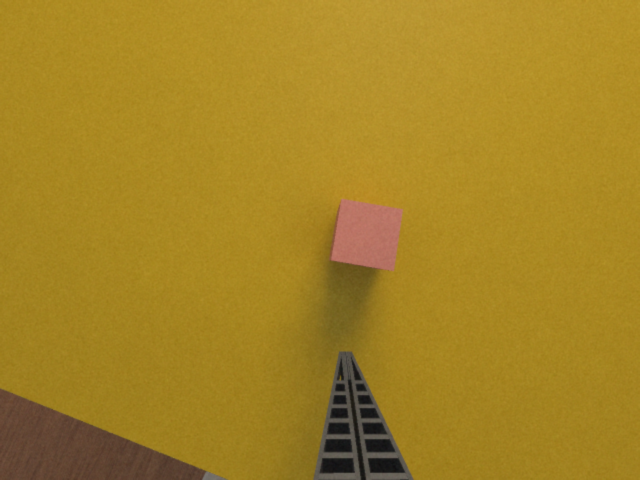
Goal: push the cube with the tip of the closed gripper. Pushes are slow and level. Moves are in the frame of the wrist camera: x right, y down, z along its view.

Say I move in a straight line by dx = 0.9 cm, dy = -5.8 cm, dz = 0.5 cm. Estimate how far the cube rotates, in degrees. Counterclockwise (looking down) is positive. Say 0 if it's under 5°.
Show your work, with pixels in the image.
The push goes from (344, 360) to (358, 257).
In the image, it goes mostly up.
The center of mass is at (362, 237).
The push's line passes through the center of mass.
Pushing up, through the center of mass, slides it with almost no turn.
Answer: 0

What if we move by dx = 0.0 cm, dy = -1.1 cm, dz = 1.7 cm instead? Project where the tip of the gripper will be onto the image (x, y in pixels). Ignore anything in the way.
(342, 330)

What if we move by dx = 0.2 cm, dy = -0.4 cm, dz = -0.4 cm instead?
(349, 356)

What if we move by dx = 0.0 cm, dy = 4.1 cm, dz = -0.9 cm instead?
(346, 446)

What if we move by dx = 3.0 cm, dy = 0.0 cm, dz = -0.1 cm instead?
(398, 361)
